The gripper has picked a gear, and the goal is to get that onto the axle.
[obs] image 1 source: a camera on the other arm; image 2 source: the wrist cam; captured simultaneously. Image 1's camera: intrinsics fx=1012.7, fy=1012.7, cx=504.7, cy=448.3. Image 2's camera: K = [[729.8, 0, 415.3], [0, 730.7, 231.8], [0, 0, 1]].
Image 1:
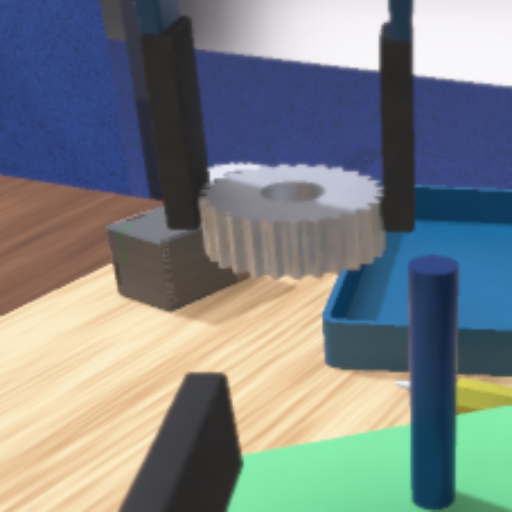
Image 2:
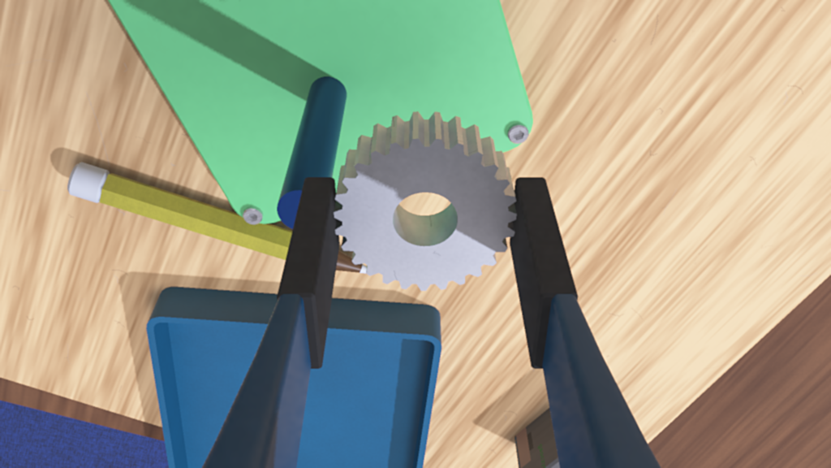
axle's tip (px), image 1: [433, 264]
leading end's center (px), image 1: [297, 244]
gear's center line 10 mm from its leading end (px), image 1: [293, 194]
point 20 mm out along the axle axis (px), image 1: [433, 169]
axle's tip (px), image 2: [301, 211]
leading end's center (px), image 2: [424, 190]
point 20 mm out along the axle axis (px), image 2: [288, 269]
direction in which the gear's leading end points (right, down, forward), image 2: [0.00, -0.58, 0.81]
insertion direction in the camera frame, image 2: [0.00, -0.58, 0.81]
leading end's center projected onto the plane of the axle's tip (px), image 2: [424, 169]
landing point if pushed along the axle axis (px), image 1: [299, 283]
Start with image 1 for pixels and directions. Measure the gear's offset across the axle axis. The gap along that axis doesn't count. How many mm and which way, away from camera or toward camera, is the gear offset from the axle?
8.8 mm toward the camera.
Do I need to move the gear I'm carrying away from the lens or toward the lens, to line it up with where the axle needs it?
I need to move it away from the lens.
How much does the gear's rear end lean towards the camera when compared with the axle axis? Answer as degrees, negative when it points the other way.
0
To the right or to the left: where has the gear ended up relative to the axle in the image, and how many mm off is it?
To the left, 26.9 mm
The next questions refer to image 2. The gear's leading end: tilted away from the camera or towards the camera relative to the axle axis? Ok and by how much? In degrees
0°
